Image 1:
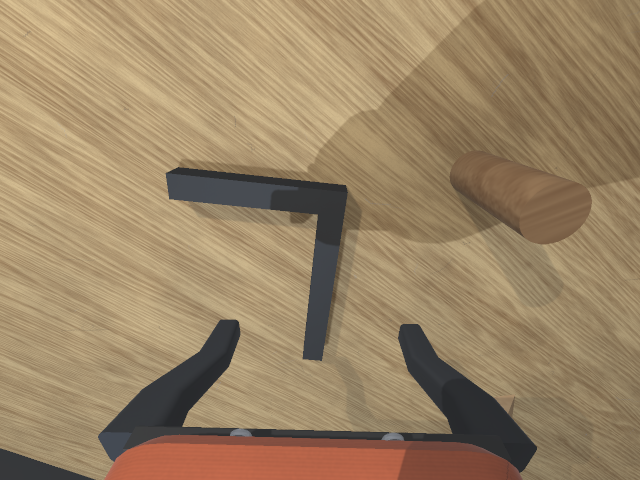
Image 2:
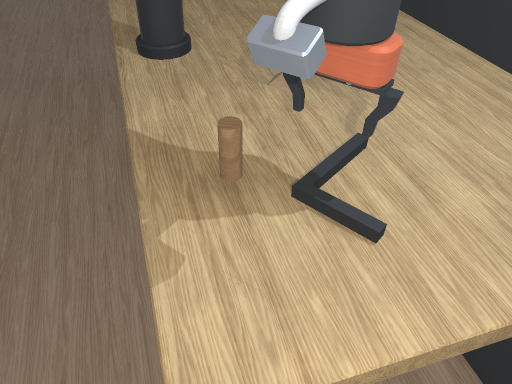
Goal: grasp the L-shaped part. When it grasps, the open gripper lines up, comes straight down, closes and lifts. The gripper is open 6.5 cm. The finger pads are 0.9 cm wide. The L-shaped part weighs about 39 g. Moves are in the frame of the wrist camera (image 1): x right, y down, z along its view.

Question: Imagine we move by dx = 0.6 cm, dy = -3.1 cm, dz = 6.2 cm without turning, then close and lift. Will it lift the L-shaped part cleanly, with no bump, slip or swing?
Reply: Yes.

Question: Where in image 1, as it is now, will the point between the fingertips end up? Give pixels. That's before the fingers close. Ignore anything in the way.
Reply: (328, 249)

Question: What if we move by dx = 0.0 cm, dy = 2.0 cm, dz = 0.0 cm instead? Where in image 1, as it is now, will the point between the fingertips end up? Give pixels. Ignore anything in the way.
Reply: (319, 378)

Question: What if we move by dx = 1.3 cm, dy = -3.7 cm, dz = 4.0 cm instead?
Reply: (342, 239)
